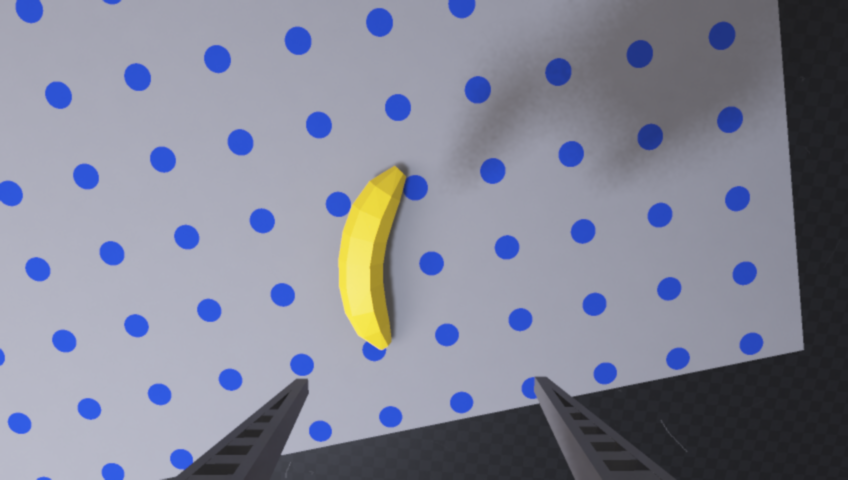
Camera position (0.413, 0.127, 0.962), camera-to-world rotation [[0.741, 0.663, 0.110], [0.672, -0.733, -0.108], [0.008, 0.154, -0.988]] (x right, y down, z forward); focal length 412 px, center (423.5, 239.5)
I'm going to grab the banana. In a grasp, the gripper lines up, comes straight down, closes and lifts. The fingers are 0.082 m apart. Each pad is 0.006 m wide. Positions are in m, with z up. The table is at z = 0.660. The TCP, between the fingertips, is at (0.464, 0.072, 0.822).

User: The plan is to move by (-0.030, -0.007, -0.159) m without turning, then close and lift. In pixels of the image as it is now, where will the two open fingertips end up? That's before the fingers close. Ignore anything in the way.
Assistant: (328, 258) and (439, 257)

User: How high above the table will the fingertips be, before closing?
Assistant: 0.003 m

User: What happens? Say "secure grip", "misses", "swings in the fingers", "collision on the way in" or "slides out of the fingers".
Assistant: secure grip
